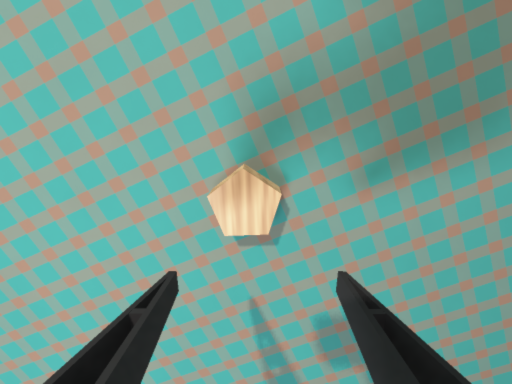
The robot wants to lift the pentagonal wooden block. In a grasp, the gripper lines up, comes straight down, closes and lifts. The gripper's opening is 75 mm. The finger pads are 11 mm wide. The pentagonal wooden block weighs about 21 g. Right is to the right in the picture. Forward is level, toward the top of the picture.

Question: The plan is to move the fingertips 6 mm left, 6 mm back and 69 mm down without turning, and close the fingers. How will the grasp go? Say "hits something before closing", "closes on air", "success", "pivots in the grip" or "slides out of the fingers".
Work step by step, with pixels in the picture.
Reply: Open fingertips: (199, 228) and (298, 228)
Their height above the table: 10 mm
Way in: clear.
The fingers overlap it by 10 mm from their tips.
Width at the pads: 35 mm
Once gripped, the pads press on it about 20° from head-on.
Weight: about 21 g
Center of mass: (245, 202), 20 mm horizontally from the middle of where it's gripped
The pads can hold that.
Answer: success
